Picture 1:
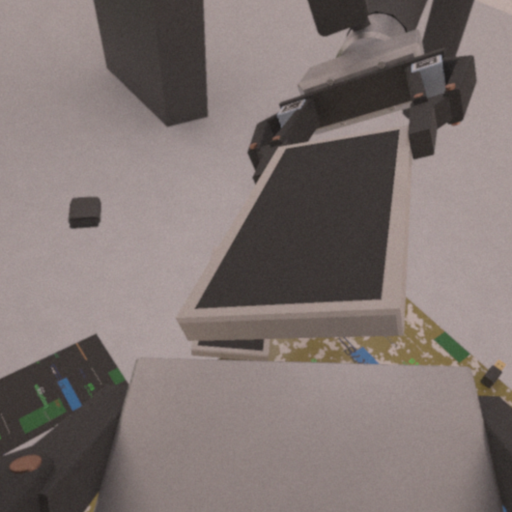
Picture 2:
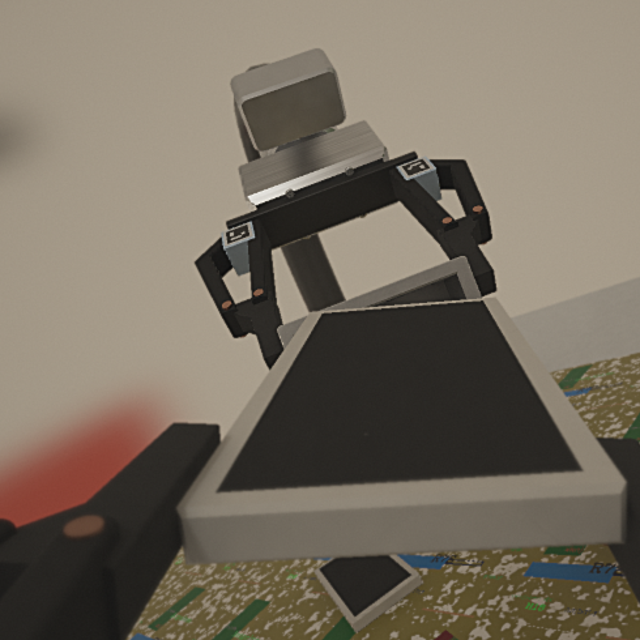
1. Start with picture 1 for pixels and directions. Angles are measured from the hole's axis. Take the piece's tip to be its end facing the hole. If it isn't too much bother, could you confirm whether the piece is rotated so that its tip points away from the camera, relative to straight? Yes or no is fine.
No
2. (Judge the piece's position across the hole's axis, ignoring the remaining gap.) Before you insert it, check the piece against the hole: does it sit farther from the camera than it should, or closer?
Farther
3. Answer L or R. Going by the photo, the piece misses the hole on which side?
L
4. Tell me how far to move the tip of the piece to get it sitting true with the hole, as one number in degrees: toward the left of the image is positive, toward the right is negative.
-11°
